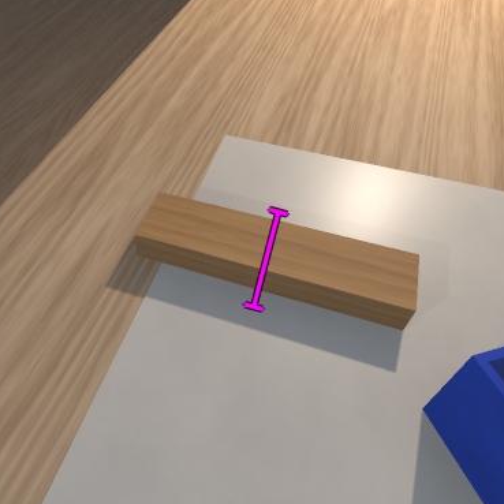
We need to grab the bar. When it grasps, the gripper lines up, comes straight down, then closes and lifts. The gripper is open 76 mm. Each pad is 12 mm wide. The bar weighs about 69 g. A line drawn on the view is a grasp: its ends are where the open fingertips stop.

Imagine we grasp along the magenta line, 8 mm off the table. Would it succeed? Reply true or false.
true
